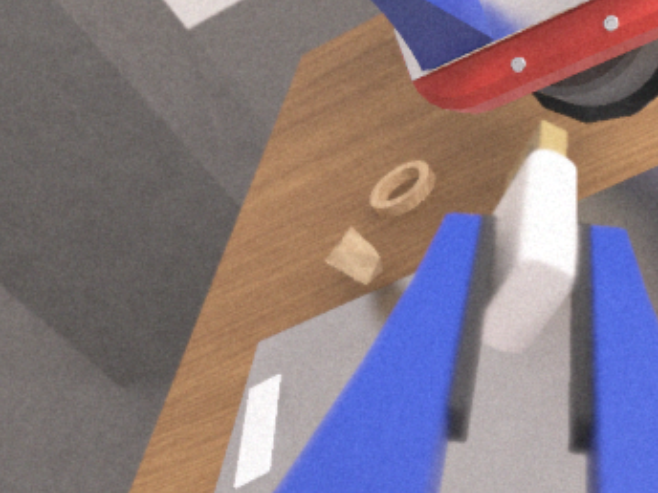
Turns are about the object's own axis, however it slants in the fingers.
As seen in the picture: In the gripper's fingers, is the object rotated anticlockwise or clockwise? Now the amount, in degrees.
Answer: 24° clockwise
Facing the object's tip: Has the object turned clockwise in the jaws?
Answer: no
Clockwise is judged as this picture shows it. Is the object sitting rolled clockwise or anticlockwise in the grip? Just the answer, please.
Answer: clockwise
